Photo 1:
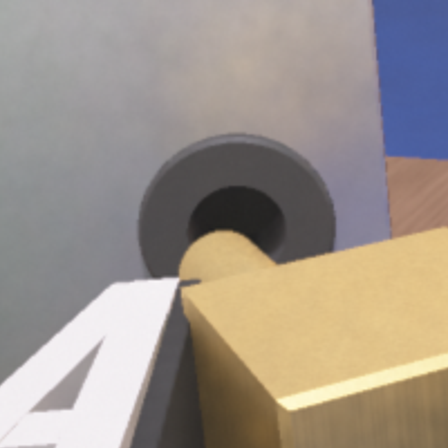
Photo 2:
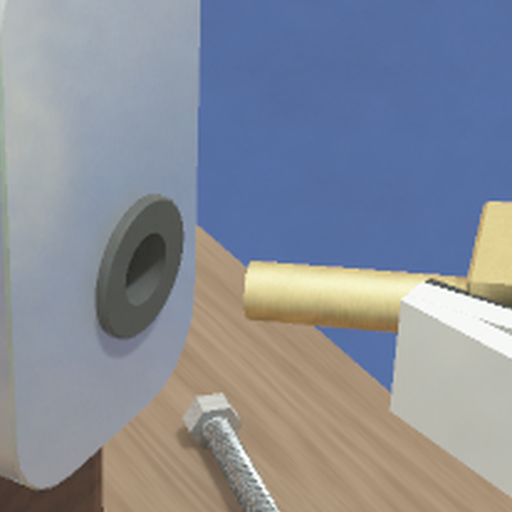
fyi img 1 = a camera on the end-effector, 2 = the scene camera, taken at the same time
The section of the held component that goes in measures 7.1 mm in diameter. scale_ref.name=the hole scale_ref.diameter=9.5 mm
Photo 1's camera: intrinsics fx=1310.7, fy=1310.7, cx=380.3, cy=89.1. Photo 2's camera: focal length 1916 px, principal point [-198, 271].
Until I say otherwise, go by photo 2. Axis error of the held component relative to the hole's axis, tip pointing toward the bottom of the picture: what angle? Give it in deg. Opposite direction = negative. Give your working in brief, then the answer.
Tip at [249, 290]
10 mm back along its center line: [334, 297]
If it were straight, that would be at [325, 315]
The difference has a component of 19.8 px toward the top of the picture
At about 8.51 px/mm, that's 19.8 / 8.51 = 2.3 mm
Its tail end leans asin(2.3 / 10) = 13° that way, so its tip points toward the bottom of the picture
Answer: 13
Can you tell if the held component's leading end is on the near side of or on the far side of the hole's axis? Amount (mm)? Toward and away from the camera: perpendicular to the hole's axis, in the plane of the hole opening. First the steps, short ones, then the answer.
Photo 2: tip at [249, 290], hole at [146, 269]
Photo 1: tip at [220, 272], hole at [237, 232]
Let g be the gap along the axis, d the offset away from photo 2's camera, and s the offset downward in photo 2
s ≈ -1.5 mm
In photo 2 it looks 12.5 mm out along the axis: 0.89 g + 0.45 d = 12.5
In photo 1 it looks -1.3 mm across the axis (right is positive): 0.88 d - 0.47 s = -1.3
Solving: g = 15.2 mm, d = -2.3 mm
Answer: 2.3 mm to the near side
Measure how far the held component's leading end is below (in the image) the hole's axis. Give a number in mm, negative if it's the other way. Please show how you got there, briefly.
Tip at [249, 290], hole at [146, 269]
Gap along the axis ≈ 15.2 mm
Pushed straight in, it lands at [141, 255]
Its miss has a component of 12.1 px toward the top of the picture
Scale that way ≈ 7.98 px/mm
Offset = 12.1 / 7.98 = 1.5 mm
Answer: -1.5
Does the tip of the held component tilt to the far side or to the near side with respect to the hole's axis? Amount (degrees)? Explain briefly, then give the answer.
If it were straight, the held component would be seen about 66° from end-on
It's seen about 80° from end-on
Its tail end leans 80 - 66 = 14° to the far side, so its tip points to the near side
Answer: 14 degrees to the near side
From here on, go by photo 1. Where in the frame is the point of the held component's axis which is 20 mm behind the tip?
[301, 355]
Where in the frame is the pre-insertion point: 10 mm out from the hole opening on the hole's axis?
[236, 274]
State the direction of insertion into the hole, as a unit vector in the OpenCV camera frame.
[-0.09, -0.27, 0.96]
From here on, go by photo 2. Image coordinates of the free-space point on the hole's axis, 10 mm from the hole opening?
[215, 292]
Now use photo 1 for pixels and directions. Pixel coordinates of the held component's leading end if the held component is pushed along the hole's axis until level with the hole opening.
[224, 208]
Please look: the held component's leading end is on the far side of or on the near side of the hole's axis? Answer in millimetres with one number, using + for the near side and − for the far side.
2.4
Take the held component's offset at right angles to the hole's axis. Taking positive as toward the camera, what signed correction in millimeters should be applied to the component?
-2.4 mm
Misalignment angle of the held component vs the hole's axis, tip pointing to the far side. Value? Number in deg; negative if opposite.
6
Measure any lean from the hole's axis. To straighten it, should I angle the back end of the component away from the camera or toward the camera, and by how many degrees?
Away from the camera, 6 degrees
